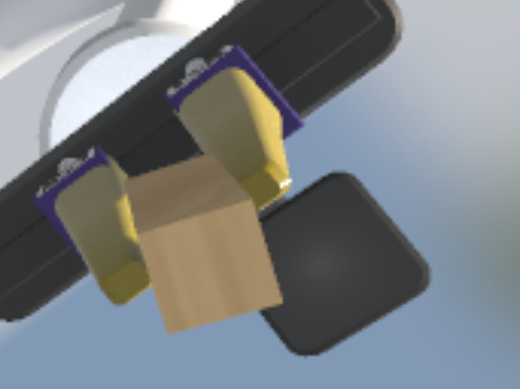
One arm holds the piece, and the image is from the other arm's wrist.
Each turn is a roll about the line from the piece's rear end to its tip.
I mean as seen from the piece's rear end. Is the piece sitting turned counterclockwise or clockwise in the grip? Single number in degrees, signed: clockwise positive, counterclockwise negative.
-21

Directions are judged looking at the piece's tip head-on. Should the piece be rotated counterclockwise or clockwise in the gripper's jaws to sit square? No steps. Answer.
counterclockwise

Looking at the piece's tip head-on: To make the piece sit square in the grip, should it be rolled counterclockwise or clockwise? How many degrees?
21° counterclockwise
